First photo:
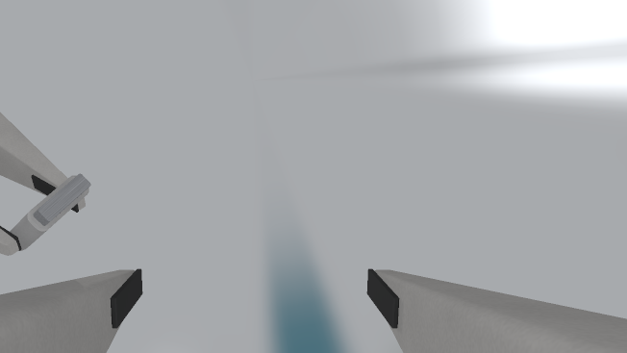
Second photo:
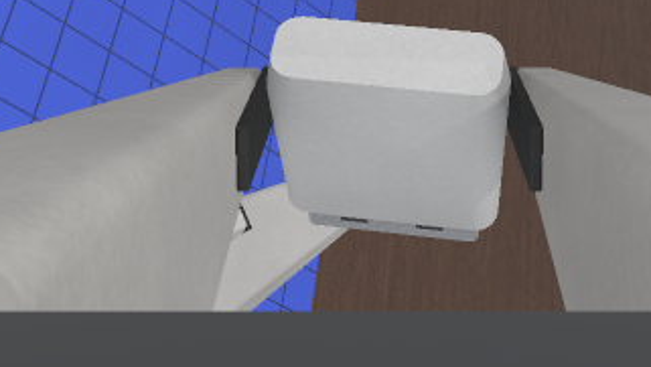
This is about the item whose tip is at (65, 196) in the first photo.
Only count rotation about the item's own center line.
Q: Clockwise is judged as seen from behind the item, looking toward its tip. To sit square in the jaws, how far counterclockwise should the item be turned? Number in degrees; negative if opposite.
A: 8
